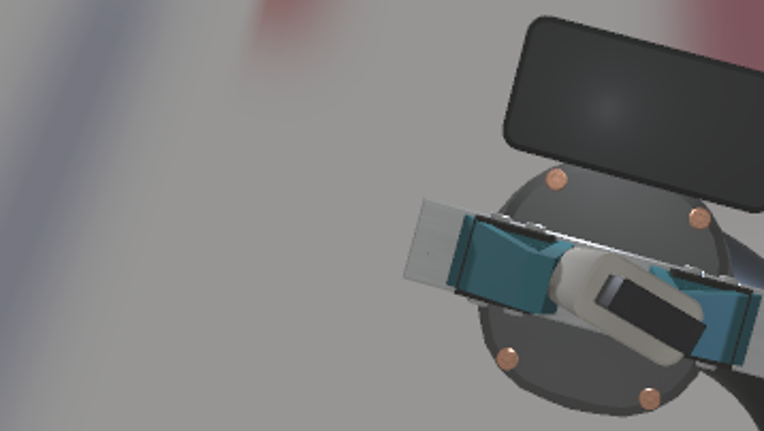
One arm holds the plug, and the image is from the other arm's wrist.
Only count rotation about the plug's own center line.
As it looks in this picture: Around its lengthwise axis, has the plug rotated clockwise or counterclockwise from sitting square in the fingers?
Clockwise
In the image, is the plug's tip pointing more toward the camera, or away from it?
Toward
